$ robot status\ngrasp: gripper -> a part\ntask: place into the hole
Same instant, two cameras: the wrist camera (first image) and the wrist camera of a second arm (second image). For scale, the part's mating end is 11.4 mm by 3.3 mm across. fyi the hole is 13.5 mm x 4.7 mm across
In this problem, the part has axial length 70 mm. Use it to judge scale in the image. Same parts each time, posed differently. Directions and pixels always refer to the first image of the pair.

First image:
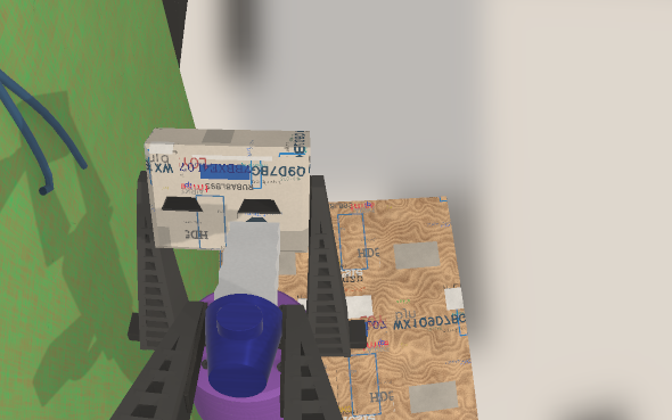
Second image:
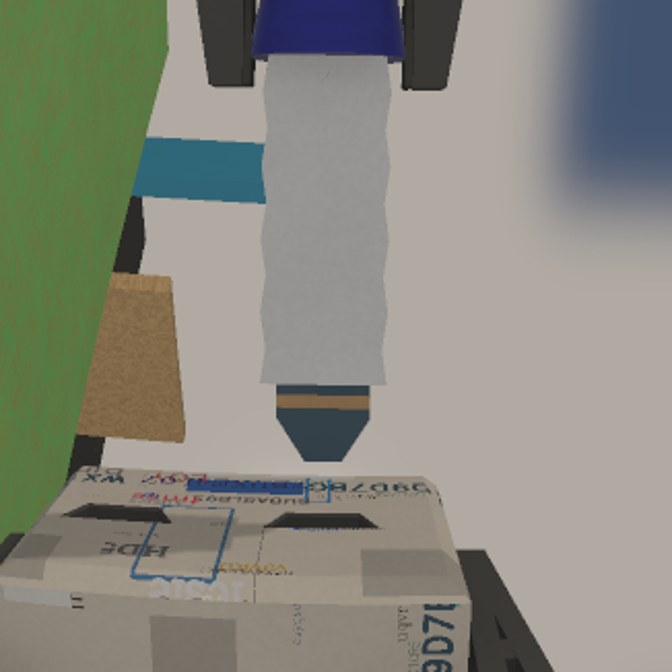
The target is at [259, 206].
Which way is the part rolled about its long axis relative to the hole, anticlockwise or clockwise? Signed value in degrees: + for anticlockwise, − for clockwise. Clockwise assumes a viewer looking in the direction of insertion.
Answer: 0

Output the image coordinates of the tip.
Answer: [257, 219]

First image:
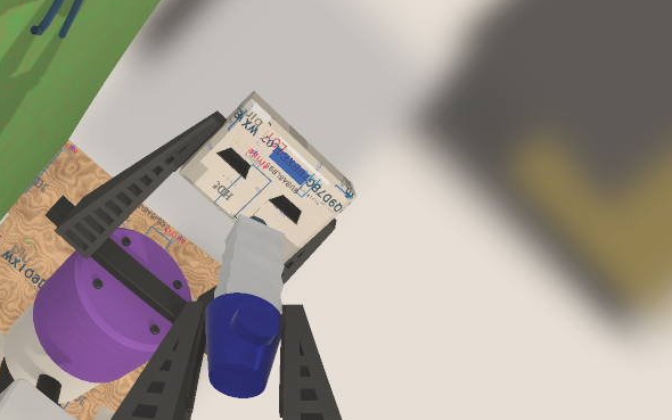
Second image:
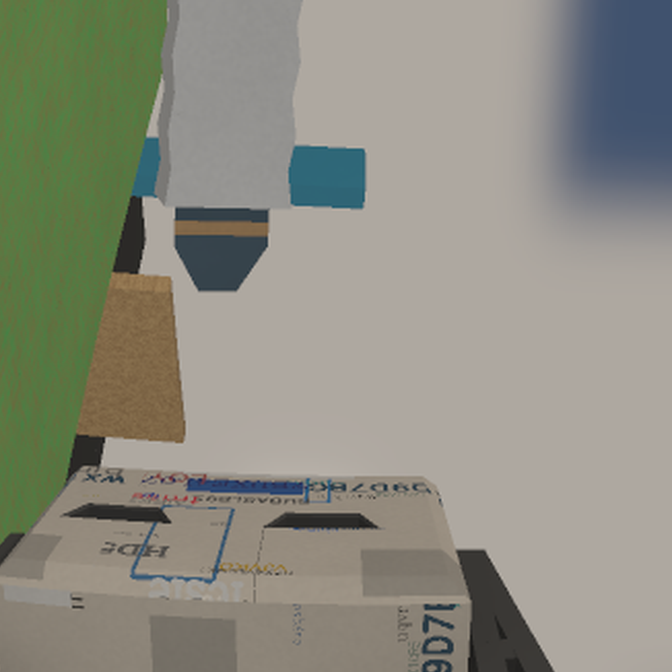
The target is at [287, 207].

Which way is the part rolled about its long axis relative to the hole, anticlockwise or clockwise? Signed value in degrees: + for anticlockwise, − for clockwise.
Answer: 17

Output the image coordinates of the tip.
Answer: [257, 219]
